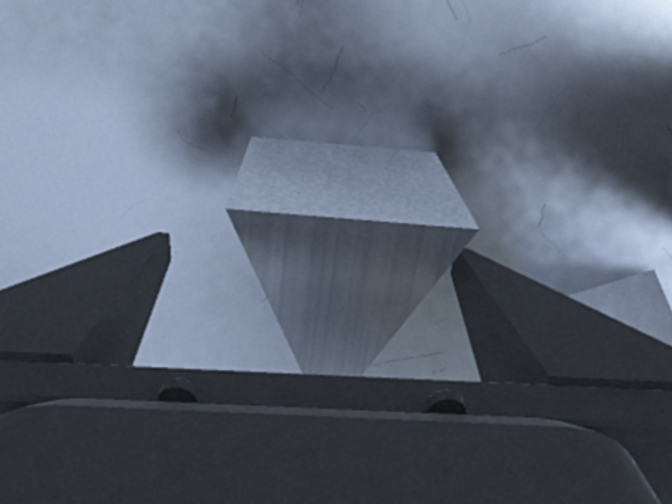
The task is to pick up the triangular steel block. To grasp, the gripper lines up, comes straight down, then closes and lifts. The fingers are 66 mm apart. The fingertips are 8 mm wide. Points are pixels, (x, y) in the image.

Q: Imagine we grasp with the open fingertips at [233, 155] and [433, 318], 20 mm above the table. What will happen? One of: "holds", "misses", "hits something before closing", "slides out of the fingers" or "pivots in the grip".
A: holds
